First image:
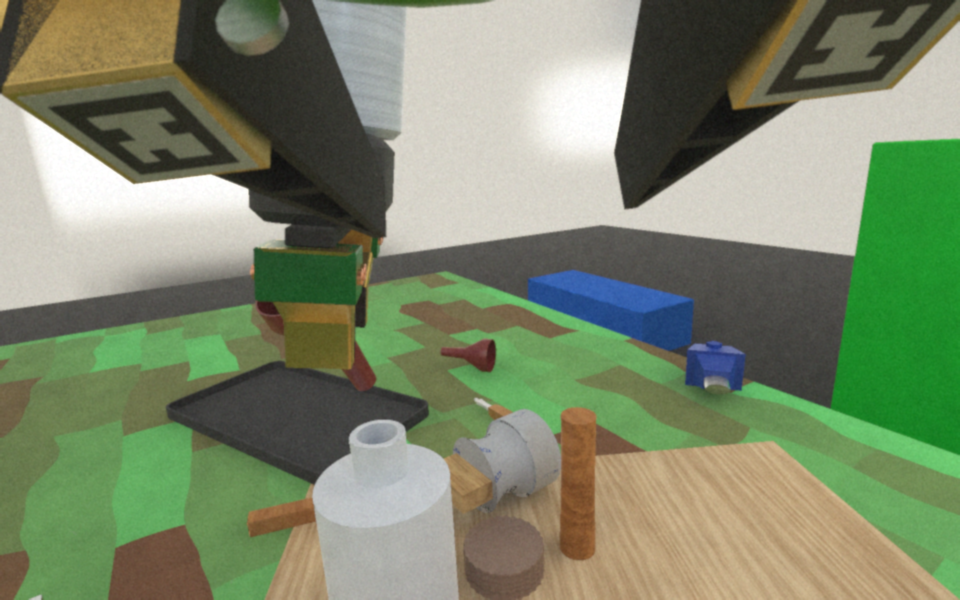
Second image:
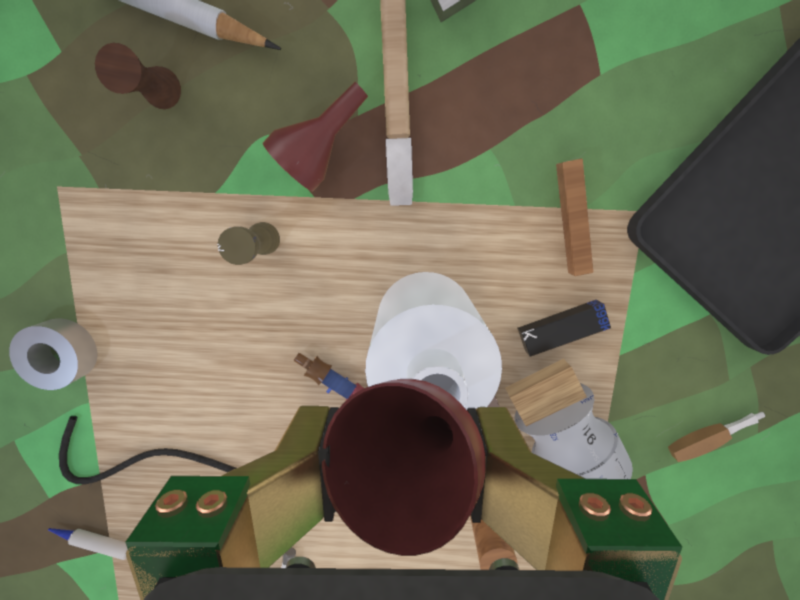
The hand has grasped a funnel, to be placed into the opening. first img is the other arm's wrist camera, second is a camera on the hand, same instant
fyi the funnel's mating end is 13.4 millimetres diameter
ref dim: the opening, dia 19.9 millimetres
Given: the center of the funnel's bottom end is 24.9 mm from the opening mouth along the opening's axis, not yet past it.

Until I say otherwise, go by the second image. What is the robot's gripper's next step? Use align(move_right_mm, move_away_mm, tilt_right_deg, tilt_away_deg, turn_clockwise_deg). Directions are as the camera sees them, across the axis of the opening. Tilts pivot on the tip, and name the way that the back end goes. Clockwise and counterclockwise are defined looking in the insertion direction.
align(-5.5, 2.1, 16, 22, 0)
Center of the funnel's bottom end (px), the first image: [366, 382]
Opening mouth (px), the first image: [377, 433]
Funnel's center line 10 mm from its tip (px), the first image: [357, 368]
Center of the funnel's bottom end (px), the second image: [455, 418]
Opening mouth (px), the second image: [437, 395]
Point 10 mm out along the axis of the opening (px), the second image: [439, 406]
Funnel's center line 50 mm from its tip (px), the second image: [411, 453]
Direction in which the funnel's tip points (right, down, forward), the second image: [0.35, 0.08, 0.93]
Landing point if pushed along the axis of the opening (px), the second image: [449, 388]
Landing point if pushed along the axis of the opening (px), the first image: [371, 428]
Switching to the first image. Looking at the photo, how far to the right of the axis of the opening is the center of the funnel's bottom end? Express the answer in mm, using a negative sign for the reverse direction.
-2.4
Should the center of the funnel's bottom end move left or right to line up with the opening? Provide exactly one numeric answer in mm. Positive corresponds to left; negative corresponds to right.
-2.4
